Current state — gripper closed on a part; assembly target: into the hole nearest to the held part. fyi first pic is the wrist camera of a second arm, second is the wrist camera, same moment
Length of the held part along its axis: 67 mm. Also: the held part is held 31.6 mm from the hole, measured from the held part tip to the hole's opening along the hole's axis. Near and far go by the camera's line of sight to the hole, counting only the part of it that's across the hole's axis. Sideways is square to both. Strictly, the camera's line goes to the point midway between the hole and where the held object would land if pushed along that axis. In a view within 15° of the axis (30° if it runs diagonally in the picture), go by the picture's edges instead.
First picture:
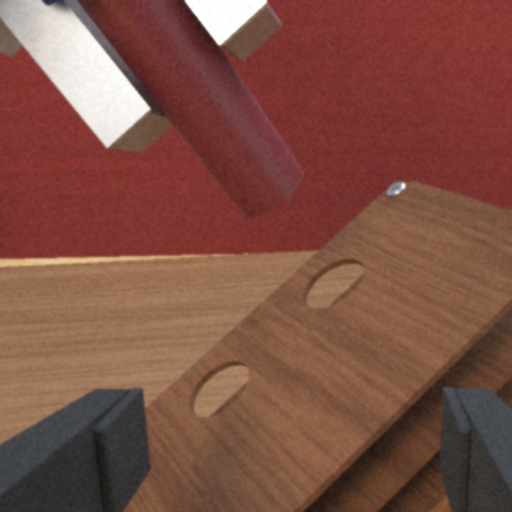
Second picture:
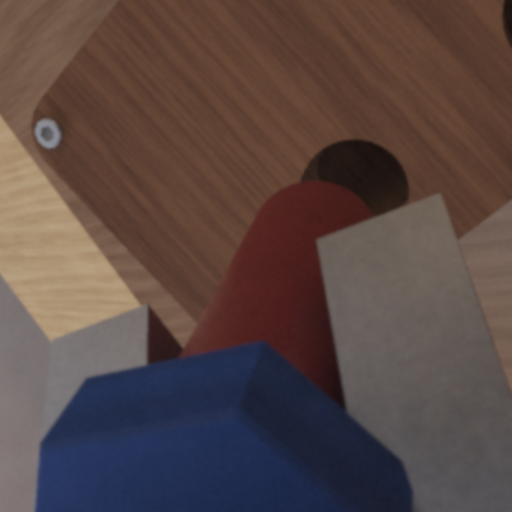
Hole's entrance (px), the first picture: (333, 282)
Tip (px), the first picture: (272, 193)
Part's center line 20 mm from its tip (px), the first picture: (221, 122)
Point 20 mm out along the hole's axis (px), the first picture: (296, 227)
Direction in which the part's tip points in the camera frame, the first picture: [0.51, 0.63, 0.58]
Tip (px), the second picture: (314, 243)
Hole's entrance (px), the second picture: (353, 193)
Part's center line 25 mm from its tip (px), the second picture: (286, 323)
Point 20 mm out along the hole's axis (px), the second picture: (331, 227)
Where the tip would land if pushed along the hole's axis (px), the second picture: (351, 186)
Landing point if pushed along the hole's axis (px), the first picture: (334, 285)

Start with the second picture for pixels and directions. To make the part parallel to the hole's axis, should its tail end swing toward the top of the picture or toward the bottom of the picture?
Up

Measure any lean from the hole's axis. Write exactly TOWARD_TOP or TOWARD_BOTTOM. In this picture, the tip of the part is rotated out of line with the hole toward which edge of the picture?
TOWARD_TOP

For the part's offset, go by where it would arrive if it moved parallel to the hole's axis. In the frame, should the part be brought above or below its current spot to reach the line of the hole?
Below

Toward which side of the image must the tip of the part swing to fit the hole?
Right

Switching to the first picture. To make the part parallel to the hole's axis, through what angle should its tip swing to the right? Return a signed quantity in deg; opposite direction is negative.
-2

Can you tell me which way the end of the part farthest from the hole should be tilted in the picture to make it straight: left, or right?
Right
